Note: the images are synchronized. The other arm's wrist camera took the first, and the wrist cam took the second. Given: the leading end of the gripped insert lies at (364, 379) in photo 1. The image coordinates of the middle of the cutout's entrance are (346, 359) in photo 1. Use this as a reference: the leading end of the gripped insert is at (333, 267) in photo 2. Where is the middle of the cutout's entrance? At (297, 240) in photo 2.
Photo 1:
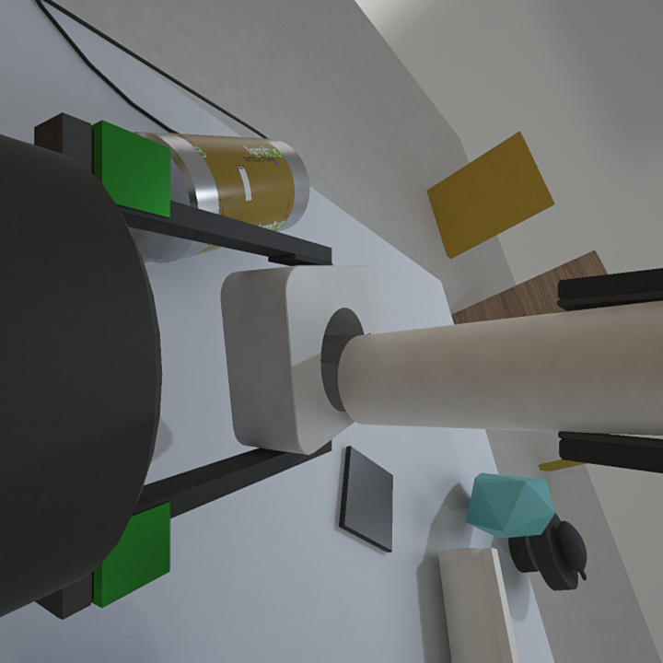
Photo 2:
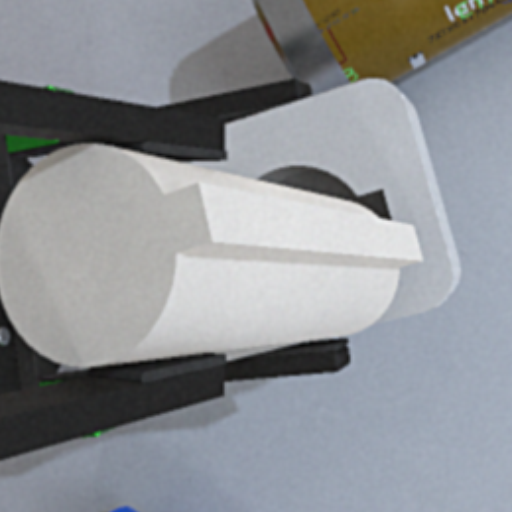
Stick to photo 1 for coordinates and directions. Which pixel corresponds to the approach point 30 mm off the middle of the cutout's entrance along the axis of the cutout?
(437, 361)
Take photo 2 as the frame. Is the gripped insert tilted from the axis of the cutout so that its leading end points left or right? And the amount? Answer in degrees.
Right, 11 degrees
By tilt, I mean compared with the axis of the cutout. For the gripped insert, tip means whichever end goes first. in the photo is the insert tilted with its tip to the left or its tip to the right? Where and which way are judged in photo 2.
right
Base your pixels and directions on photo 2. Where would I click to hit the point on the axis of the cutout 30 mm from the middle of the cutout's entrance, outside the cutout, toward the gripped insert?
(262, 243)
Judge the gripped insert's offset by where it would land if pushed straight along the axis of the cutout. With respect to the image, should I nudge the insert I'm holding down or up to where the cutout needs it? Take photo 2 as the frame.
up
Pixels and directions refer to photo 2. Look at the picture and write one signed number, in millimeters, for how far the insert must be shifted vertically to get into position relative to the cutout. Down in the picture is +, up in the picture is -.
-6.0 mm
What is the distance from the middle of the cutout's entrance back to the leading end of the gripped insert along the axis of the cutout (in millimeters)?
3.1 mm
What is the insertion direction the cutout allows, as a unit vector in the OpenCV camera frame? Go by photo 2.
[0.29, 0.00, 0.96]
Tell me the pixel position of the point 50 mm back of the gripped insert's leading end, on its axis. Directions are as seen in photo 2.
(226, 262)
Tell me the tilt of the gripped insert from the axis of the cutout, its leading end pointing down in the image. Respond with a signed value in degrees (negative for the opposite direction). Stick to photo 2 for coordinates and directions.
4
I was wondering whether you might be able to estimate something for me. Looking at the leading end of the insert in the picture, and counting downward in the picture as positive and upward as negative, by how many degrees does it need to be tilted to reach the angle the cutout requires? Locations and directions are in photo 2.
-4°
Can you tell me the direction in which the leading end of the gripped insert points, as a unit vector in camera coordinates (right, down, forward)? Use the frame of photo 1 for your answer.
[-0.78, 0.10, 0.62]
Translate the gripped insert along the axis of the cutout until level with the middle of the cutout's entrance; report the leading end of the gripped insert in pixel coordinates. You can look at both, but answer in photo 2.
(336, 267)
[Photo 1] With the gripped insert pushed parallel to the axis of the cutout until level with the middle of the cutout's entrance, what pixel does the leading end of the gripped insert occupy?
(356, 379)
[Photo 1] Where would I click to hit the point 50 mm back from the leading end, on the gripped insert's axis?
(518, 373)
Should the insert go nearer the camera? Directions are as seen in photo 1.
Yes
